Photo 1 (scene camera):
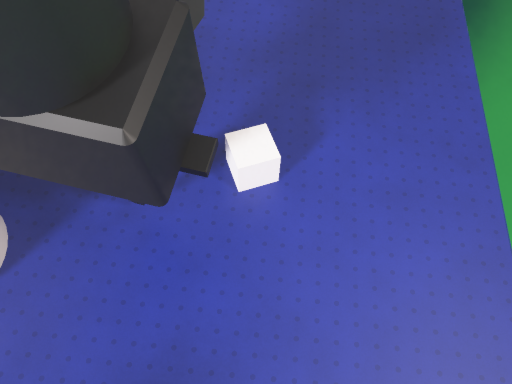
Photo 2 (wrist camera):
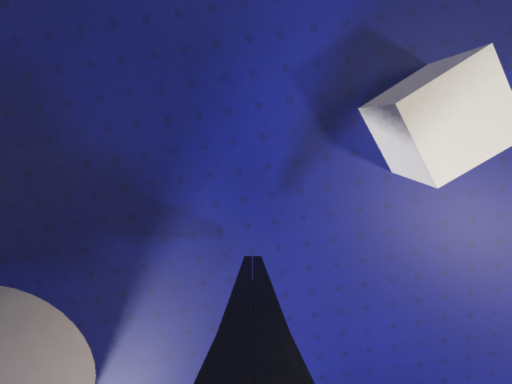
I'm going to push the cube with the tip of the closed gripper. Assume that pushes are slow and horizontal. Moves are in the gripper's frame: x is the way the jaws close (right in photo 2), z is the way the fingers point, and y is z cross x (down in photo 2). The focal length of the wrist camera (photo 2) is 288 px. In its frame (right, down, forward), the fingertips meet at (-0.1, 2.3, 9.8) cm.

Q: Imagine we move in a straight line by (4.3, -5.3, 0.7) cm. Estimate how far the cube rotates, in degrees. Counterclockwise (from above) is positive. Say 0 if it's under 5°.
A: -29

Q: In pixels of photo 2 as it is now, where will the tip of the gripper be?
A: (396, 97)

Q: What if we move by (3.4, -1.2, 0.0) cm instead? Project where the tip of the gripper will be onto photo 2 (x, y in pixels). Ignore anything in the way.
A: (357, 228)

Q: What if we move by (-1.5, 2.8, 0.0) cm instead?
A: (211, 323)

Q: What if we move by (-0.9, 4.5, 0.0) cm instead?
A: (229, 356)

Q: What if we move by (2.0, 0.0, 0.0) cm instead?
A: (312, 261)
